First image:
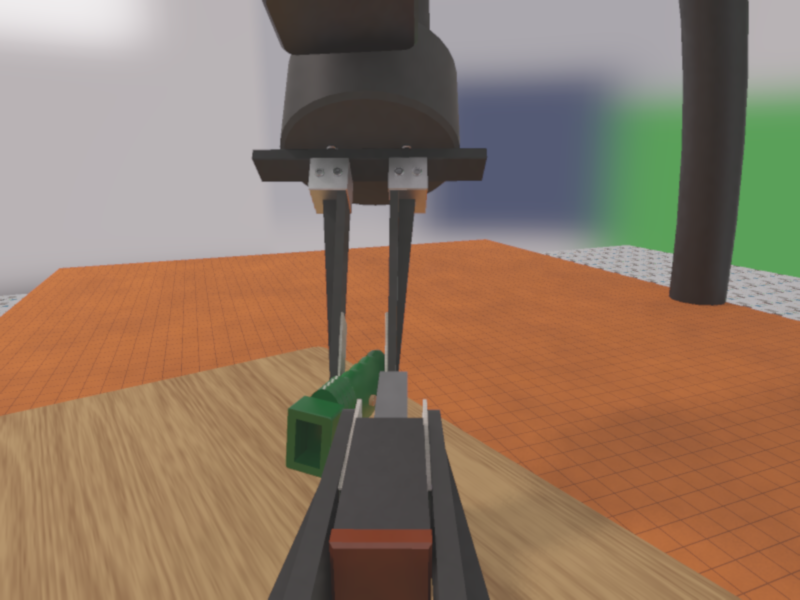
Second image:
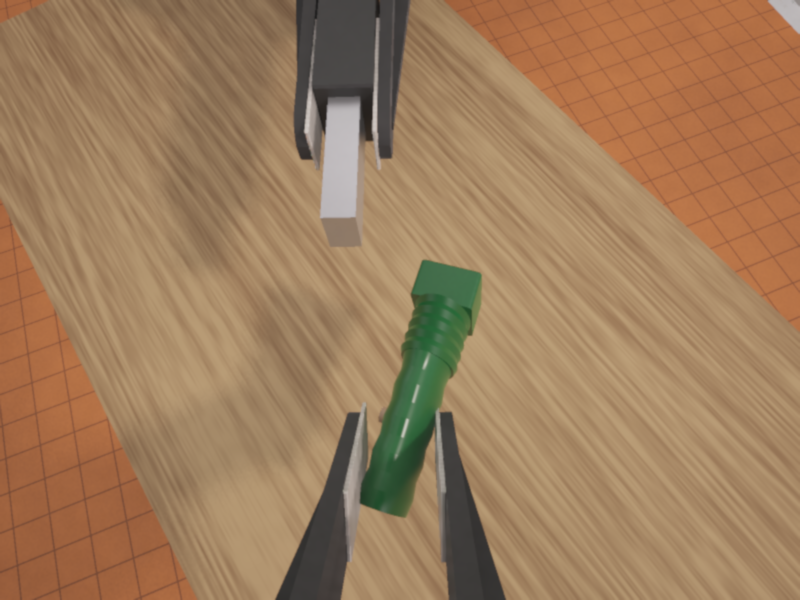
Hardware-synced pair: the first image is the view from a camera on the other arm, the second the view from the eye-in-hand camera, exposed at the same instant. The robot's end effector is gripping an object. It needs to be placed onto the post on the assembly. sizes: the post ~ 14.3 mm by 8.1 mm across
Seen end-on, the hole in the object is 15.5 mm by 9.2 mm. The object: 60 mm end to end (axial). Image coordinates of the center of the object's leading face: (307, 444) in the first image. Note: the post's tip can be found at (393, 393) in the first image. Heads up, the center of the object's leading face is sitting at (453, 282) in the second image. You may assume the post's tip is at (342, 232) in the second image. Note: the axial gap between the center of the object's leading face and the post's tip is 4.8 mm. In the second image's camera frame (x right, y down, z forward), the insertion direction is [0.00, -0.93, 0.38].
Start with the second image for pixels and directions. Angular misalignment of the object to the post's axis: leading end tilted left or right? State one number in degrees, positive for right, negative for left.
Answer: +17.9
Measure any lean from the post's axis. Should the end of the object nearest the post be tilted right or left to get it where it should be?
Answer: left
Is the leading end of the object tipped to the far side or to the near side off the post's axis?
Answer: near side
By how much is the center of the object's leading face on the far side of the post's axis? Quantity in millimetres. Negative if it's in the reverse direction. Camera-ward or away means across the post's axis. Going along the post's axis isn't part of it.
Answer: +18.6
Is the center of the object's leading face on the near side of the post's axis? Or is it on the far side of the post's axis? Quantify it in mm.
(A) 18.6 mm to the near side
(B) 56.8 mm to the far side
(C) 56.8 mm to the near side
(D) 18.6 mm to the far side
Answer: D
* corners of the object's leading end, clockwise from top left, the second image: (421, 257), (482, 272), (481, 304), (428, 291)
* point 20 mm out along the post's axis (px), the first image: (395, 368)
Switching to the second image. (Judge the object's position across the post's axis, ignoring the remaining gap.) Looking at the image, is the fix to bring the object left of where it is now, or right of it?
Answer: The fix is to bring it left.
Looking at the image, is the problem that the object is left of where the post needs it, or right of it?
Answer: It's right of it.
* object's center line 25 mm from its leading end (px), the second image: (426, 369)
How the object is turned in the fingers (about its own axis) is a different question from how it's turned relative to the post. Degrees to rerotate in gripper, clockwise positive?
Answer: +5.7°
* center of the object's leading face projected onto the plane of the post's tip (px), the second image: (452, 266)
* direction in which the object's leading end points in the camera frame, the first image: [-0.32, 0.22, -0.92]
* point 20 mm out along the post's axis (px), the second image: (338, 310)
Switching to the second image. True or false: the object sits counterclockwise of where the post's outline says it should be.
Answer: True.
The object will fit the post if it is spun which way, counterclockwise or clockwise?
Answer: clockwise
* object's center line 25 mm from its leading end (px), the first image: (341, 411)
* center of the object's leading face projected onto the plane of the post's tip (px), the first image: (305, 452)
